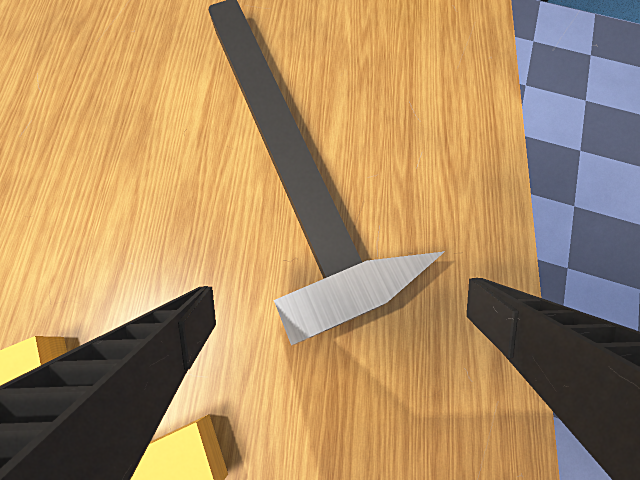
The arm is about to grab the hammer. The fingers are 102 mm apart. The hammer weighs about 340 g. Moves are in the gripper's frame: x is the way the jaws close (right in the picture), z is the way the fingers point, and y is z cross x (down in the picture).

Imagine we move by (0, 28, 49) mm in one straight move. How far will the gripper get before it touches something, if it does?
About 50 mm

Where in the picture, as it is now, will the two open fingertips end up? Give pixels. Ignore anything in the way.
(243, 316) and (425, 310)

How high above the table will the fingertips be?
-3 mm

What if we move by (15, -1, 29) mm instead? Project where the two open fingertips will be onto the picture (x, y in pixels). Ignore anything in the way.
(262, 277) and (471, 271)

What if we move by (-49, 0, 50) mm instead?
(149, 270) and (337, 264)

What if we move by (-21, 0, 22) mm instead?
(183, 287) and (402, 280)

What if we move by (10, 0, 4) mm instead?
(242, 300) and (487, 292)
